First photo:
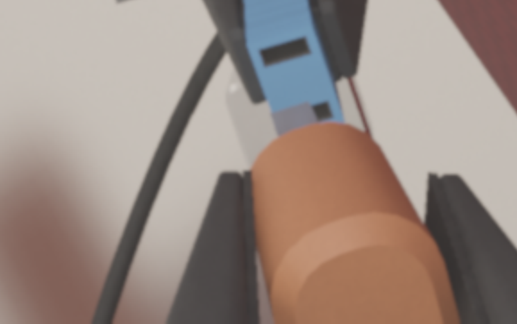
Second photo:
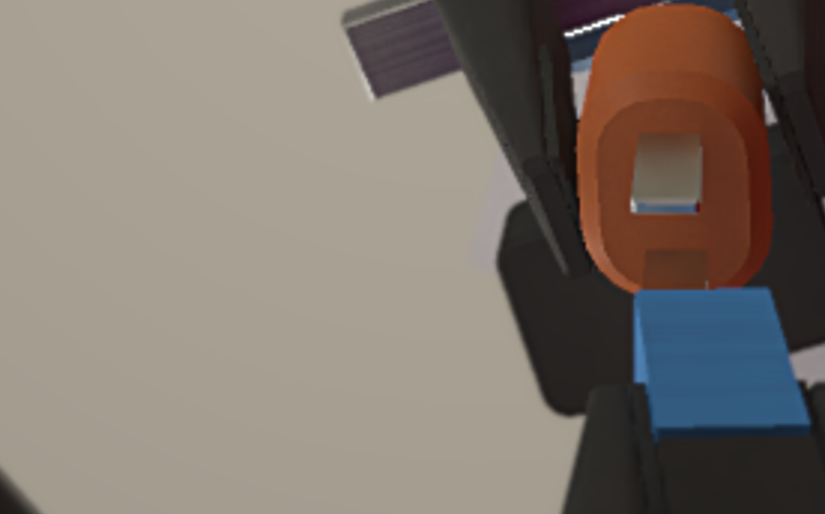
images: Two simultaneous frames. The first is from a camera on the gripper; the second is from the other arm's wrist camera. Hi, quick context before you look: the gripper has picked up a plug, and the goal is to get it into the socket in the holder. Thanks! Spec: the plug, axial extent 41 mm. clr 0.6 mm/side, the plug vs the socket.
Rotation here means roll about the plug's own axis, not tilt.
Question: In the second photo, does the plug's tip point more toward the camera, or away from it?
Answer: Toward
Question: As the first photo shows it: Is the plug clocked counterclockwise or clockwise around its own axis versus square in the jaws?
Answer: Counterclockwise
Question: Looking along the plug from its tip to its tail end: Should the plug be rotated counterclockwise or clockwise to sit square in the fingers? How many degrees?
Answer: 16° counterclockwise
